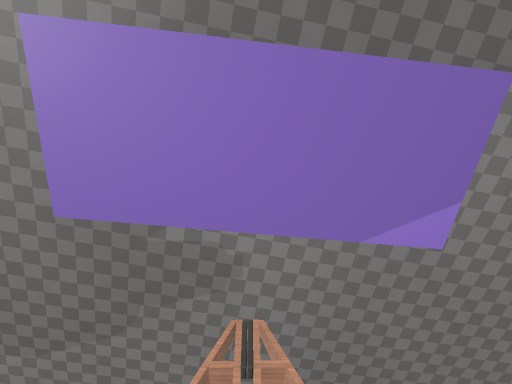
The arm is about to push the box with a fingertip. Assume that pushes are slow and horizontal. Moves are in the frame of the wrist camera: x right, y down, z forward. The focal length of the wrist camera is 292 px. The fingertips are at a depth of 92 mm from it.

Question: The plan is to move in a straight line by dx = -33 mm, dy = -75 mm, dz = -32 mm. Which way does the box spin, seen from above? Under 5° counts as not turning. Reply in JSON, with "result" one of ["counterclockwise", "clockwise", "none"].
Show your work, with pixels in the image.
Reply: The push goes from [247, 325] to [85, 34].
In the image, it goes mostly up.
The center of mass is at [261, 128]. Projected to the push's height, it's at [264, 144].
The push's line passes left of the center of mass.
Pushing up, left of the center of mass, turns it clockwise.
Answer: {"result": "clockwise"}
